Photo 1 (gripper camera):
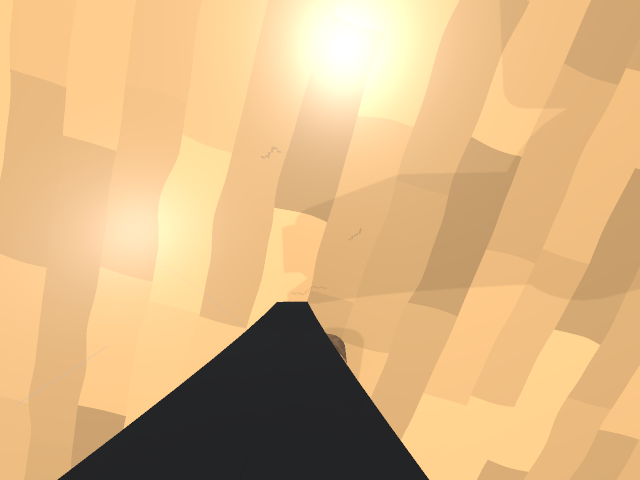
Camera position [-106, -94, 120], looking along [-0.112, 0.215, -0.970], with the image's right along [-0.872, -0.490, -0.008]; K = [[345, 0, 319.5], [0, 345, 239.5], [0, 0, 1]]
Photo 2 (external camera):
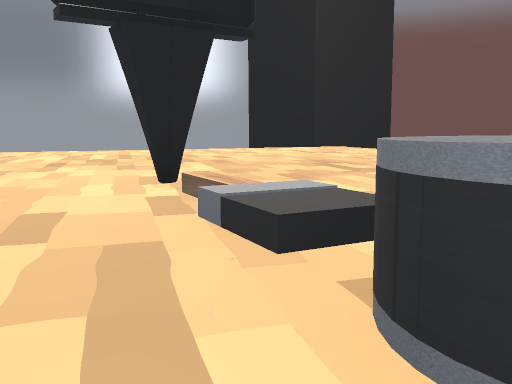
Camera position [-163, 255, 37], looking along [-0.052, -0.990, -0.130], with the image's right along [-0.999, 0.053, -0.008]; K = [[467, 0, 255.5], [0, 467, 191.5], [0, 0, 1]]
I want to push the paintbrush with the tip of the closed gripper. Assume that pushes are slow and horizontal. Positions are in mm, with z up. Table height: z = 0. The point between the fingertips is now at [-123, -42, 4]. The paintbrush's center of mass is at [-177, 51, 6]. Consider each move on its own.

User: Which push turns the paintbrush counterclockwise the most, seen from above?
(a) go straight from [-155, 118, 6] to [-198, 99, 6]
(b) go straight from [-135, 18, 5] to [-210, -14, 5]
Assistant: (a)

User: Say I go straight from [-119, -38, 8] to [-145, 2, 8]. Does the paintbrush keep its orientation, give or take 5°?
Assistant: Yes

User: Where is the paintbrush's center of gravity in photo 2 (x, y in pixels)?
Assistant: [262, 200]

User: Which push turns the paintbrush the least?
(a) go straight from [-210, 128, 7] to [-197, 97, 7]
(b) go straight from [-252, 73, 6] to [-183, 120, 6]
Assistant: (a)

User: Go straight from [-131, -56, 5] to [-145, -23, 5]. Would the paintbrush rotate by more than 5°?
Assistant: No.

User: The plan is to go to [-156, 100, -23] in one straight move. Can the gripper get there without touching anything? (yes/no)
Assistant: no
